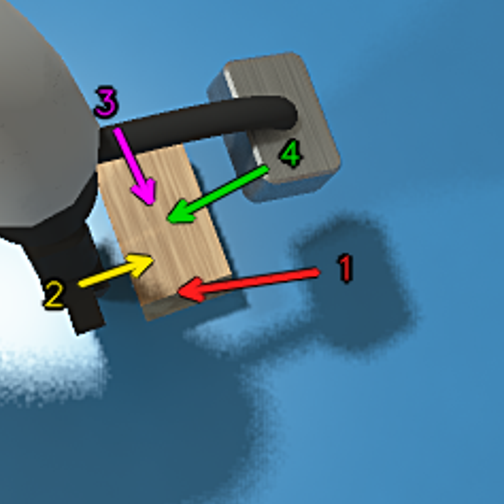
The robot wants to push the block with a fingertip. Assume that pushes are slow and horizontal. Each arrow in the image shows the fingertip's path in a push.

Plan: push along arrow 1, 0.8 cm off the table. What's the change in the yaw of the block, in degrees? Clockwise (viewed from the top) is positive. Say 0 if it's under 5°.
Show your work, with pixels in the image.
The push goes from [315, 272] to [182, 291].
In the image, it goes mostly left.
The center of mass is at [162, 228]. Projected to the push's height, it's at [163, 232].
The push's line passes below the center of mass.
Pushing left, below the center of mass, turns it clockwise.
Answer: 29
